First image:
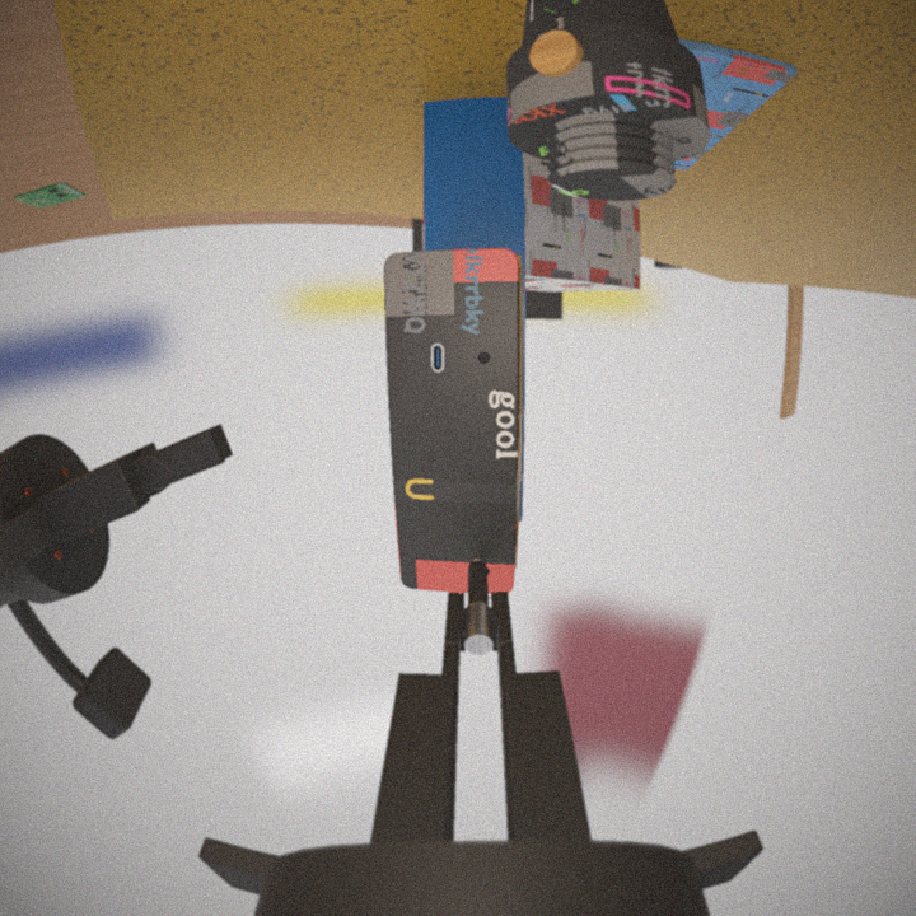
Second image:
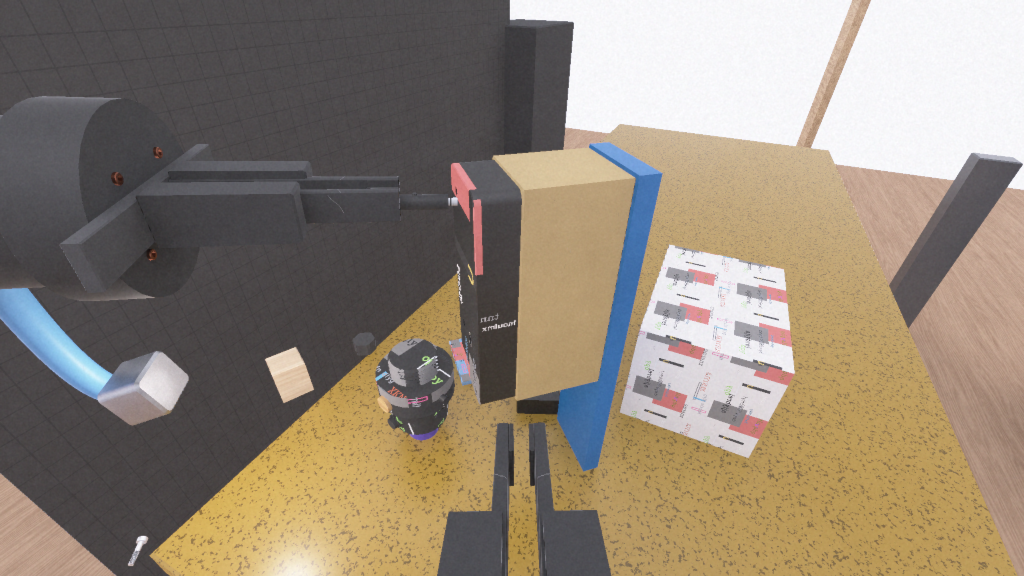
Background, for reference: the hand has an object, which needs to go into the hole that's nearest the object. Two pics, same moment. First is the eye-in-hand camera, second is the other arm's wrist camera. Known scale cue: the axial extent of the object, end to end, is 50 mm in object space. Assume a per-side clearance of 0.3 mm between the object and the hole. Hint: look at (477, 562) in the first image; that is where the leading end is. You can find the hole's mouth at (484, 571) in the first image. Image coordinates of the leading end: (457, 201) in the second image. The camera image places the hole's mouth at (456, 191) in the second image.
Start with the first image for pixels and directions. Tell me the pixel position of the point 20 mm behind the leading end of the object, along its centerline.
(477, 591)
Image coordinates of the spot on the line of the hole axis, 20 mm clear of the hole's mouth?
(479, 598)
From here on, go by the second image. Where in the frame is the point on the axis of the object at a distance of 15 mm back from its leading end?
(427, 202)
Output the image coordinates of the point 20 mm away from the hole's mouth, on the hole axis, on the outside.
(416, 195)
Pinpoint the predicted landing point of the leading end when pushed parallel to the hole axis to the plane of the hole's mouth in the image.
(457, 201)
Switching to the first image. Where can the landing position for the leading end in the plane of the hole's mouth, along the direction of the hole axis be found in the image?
(477, 561)
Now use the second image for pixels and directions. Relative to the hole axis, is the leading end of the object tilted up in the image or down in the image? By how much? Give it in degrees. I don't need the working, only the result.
Down, 5 degrees
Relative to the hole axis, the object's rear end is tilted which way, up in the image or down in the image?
Up
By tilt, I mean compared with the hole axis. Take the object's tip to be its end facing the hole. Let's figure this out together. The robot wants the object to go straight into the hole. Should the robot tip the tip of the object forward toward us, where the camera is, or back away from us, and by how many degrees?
Back away from us, 5 degrees.
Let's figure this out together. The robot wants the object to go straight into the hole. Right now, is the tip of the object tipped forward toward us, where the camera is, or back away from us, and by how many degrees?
Forward toward us, 5 degrees.
